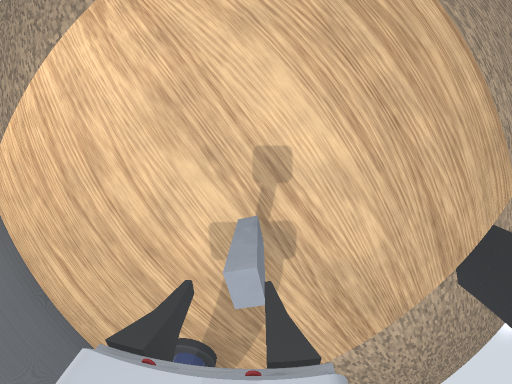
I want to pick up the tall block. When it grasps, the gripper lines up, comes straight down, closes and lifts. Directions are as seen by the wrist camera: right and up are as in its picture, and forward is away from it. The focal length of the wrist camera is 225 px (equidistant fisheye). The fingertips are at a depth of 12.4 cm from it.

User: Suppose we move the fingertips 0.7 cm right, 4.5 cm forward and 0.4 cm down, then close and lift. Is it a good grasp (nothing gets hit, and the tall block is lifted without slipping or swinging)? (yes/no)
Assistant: yes

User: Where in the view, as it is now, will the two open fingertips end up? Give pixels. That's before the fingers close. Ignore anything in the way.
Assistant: (216, 269) and (270, 268)

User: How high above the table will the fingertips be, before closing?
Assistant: 10.2 cm

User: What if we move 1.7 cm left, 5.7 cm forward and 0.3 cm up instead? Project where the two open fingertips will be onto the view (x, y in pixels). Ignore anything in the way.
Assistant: (191, 255) and (241, 256)

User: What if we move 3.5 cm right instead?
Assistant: (250, 288) and (321, 285)

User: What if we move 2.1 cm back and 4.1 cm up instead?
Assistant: (177, 225) and (266, 224)

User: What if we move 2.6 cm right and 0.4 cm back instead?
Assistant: (235, 291) and (309, 288)

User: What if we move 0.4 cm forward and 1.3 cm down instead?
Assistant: (196, 302) and (264, 303)

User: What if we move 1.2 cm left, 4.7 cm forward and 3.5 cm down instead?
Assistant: (196, 300) and (247, 302)

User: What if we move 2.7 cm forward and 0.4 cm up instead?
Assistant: (202, 267) and (262, 267)
